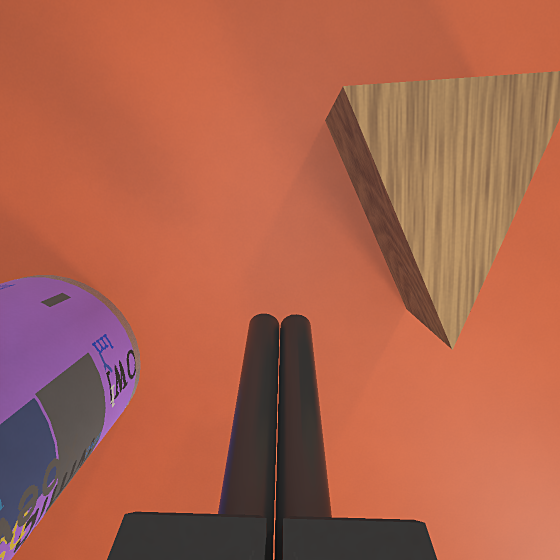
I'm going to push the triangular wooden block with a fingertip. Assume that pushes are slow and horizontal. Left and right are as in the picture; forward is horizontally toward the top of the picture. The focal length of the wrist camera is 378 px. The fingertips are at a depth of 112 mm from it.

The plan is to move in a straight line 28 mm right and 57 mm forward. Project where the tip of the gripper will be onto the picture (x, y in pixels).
(387, 139)

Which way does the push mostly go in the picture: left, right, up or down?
up

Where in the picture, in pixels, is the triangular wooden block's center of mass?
(428, 181)

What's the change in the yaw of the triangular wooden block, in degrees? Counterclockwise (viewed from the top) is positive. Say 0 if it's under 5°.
-28
